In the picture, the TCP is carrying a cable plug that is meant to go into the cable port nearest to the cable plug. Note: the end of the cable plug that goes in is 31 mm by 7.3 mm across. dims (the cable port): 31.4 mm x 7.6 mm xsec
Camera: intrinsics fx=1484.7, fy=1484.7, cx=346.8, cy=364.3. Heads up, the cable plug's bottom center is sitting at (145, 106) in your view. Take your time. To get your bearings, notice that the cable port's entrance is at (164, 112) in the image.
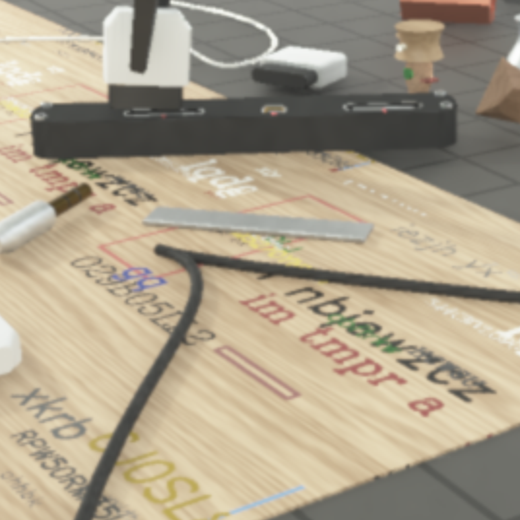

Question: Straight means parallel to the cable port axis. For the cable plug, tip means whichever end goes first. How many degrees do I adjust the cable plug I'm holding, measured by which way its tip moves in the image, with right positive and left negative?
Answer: 6°
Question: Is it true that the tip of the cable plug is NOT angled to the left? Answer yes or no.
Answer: no
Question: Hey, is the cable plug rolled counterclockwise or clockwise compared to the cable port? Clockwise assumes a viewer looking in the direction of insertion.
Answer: Counterclockwise
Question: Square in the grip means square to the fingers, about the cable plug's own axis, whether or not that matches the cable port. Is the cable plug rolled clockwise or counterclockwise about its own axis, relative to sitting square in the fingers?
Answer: Counterclockwise
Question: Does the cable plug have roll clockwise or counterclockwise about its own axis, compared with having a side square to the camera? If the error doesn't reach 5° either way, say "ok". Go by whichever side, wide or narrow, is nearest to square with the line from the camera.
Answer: Counterclockwise
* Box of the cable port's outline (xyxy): [125, 108, 202, 116]
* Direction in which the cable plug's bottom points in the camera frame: [-0.09, 0.90, 0.43]
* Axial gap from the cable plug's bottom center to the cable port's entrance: 2.6 mm
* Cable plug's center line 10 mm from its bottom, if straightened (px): (143, 83)
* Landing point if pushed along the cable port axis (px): (145, 113)
